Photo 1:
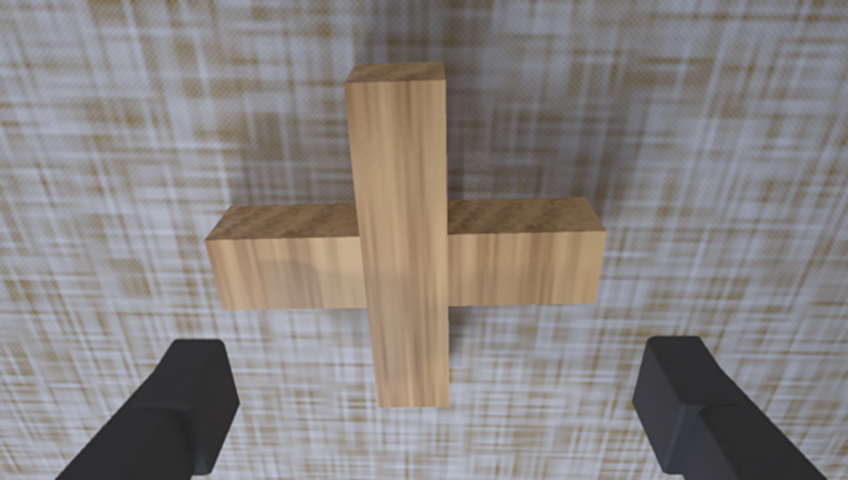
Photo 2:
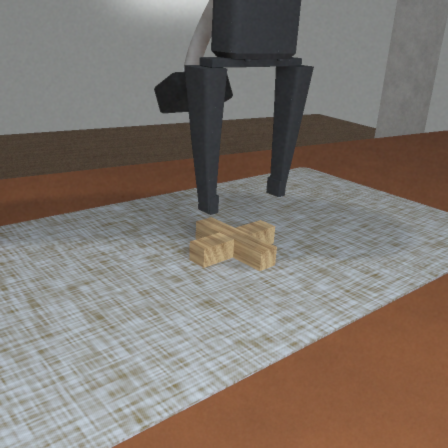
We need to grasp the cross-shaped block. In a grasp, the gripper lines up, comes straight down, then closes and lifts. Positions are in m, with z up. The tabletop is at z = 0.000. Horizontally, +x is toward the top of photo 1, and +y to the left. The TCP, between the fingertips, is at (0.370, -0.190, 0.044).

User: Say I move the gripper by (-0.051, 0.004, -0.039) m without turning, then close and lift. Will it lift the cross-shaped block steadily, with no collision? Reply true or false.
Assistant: false
